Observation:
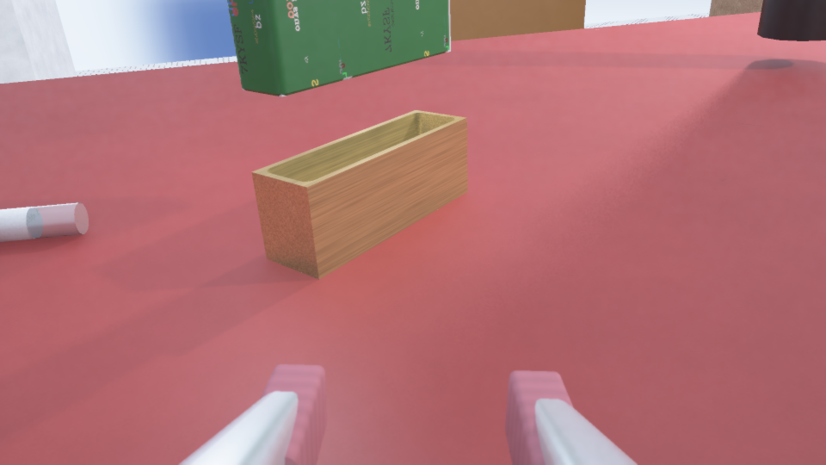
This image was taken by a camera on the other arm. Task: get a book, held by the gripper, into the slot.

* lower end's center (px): (356, 68)
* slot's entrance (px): (370, 142)
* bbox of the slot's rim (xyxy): [262, 112, 458, 183]
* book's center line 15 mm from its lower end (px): (353, 24)
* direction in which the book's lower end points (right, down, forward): [0.05, 0.90, 0.44]
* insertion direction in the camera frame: [0.05, 0.90, 0.44]
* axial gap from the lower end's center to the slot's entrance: 29 mm
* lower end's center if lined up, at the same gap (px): (364, 66)
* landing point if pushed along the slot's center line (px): (363, 145)
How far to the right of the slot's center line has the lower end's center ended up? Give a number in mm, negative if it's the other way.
-3
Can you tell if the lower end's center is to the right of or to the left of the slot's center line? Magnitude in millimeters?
left, 3 mm
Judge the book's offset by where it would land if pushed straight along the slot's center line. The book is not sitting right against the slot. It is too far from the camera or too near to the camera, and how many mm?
Too near to the camera, by 4 mm.
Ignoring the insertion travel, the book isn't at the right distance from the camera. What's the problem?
It's too close to the camera.
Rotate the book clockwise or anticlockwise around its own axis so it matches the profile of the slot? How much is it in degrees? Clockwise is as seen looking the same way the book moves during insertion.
anticlockwise, 2°
